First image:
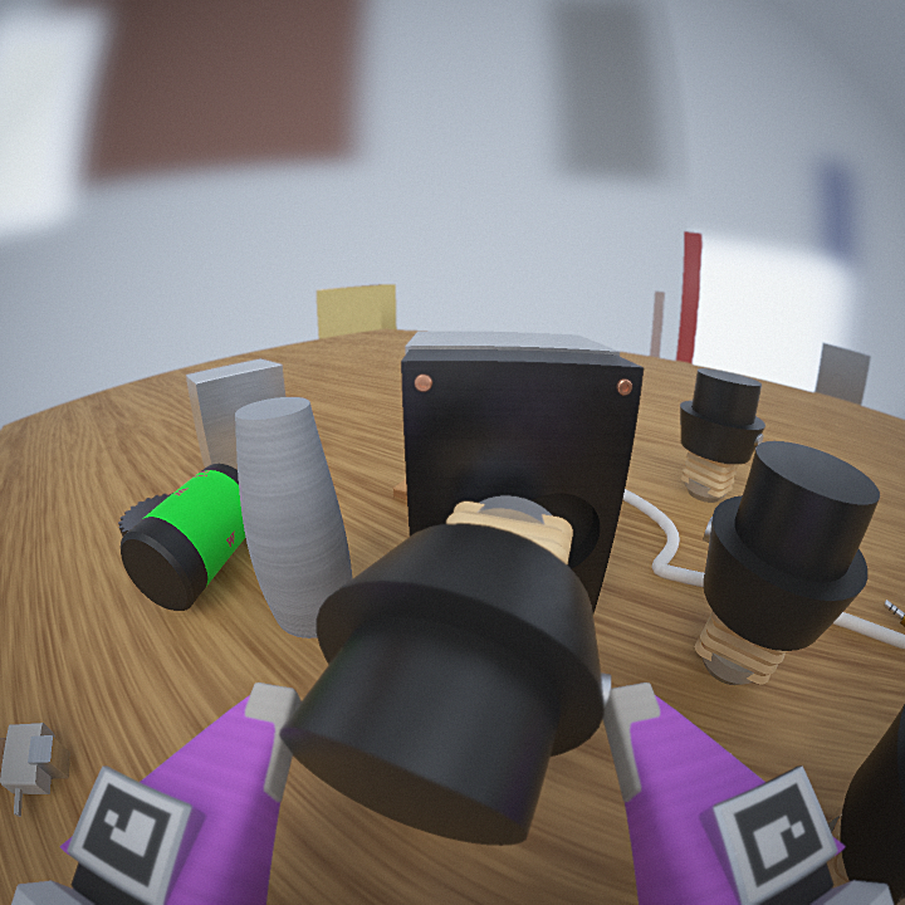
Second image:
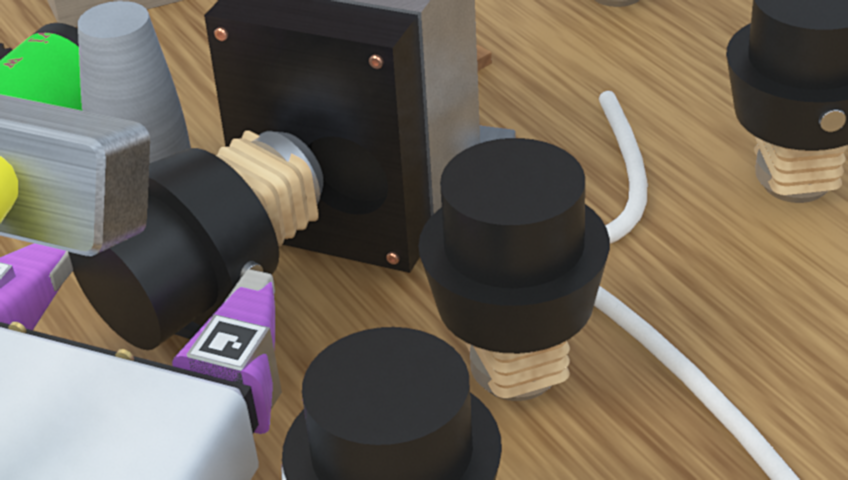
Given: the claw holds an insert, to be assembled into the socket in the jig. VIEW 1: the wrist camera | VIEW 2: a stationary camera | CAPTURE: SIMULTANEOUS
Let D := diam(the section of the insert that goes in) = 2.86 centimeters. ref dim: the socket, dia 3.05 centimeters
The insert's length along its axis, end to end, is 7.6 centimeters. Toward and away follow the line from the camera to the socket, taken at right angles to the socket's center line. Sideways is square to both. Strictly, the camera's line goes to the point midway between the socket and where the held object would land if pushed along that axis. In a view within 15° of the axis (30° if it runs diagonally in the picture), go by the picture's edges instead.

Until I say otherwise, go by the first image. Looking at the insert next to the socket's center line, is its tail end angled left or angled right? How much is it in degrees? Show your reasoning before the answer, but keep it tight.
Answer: Tip at [515, 532]
50 mm back along its center line: [453, 680]
If it were straight, that would be at [550, 684]
The difference has a component of 91.9 px left
At about 5.46 px/mm, that's 91.9 / 5.46 = 16.8 mm
Its tail end leans asin(16.8 / 50) = 20° that way, so its tip points right
Answer: 20 degrees left

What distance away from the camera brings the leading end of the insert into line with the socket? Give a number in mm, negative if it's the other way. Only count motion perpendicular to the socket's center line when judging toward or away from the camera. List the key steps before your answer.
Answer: The first image: tip at [515, 532], socket at [552, 537]
The second image: tip at [297, 163], socket at [344, 176]
Let g be the gap along the axis, d the offset away from the first image's camera, and s the offset to the right in the first image
s ≈ -9.7 mm
In the first image it looks -4.9 mm out along the axis: 0.61 g + 0.79 d + 0.05 s = -4.9
In the second image it looks -14.2 mm across the axis (right is positive): 0.79 d + 0.61 s = -14.2
Solving: g = 6.3 mm, d = -10.5 mm
Answer: 10.5

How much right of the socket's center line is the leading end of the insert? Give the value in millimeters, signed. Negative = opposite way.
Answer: -9.7

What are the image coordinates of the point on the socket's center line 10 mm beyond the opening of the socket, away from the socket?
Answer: [559, 557]

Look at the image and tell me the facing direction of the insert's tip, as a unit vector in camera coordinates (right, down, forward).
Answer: [0.34, -0.40, 0.85]

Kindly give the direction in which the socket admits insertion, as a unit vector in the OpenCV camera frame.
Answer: [0.00, -0.39, 0.92]

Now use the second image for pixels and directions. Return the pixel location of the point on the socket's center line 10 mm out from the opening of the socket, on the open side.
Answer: [331, 194]

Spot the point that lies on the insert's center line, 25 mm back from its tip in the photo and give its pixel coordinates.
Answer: [240, 204]

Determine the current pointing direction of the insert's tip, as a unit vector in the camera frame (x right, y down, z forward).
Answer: [0.67, -0.52, 0.53]

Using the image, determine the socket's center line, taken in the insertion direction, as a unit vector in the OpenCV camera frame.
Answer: [0.37, -0.60, 0.71]

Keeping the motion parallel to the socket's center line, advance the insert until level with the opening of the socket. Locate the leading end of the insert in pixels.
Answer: [306, 152]

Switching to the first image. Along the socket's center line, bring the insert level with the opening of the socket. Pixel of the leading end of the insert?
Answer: [512, 520]

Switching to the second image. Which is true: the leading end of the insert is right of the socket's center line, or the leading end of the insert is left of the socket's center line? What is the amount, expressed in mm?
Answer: 14.2 mm left
